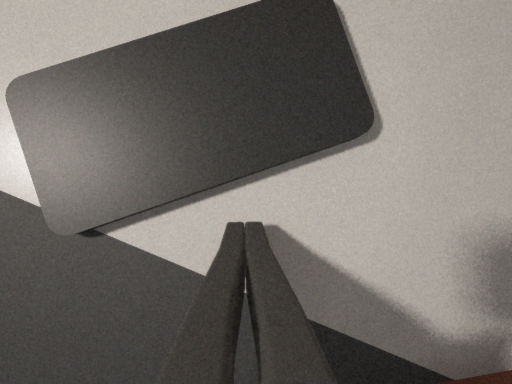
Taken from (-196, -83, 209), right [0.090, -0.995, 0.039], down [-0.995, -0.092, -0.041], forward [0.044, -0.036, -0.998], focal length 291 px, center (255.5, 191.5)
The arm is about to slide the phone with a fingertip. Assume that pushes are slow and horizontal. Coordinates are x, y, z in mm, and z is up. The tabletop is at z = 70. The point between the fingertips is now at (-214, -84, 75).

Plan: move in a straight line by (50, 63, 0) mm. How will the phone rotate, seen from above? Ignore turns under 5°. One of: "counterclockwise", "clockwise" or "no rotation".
clockwise
